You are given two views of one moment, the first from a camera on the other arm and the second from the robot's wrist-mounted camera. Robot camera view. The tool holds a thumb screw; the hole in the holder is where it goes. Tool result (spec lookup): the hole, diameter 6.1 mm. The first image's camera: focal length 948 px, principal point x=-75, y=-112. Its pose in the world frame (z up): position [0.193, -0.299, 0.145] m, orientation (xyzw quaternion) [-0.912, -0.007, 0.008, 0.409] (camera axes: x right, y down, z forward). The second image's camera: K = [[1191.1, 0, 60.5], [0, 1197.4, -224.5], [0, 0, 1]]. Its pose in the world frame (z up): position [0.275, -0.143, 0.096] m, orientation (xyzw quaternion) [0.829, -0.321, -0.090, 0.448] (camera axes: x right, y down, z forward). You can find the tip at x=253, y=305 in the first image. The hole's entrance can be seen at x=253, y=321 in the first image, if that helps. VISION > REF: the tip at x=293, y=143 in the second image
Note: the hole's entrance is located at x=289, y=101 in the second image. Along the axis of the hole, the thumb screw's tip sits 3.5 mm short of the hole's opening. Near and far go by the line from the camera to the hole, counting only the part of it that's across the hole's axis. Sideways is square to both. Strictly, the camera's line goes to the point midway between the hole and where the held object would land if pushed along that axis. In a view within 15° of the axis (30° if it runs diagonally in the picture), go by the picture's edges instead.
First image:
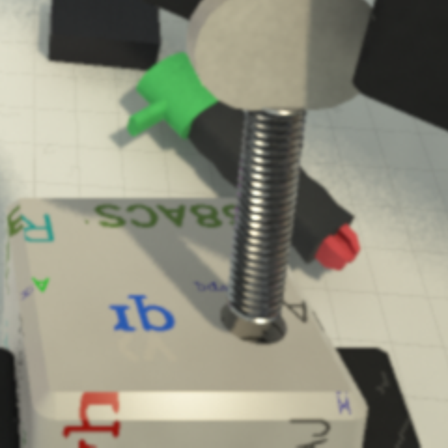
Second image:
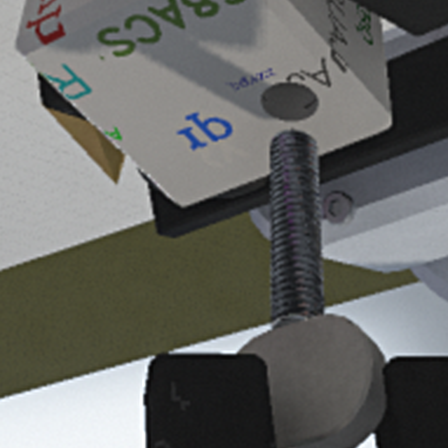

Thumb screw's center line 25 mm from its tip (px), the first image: x=281, y=58
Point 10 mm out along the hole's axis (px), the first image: x=263, y=230
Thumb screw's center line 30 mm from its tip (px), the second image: x=300, y=431
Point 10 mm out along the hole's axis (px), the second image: x=291, y=180
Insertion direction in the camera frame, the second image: [0.14, -0.55, 0.82]
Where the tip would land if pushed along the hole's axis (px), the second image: x=293, y=117
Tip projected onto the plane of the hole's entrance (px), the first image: x=250, y=337

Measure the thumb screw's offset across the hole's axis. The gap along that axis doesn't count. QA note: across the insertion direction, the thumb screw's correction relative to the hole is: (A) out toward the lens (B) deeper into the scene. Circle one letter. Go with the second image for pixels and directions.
A

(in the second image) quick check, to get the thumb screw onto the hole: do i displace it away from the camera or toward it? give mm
toward the camera, 2.4 mm

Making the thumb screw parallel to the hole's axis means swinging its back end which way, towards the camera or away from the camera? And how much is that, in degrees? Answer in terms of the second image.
0°

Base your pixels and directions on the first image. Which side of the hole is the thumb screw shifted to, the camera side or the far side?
The camera side, 2.4 mm.

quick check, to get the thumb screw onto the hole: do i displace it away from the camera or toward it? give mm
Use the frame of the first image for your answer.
away from the camera, 2.4 mm

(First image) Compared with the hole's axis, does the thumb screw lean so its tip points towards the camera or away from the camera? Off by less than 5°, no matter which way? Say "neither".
neither
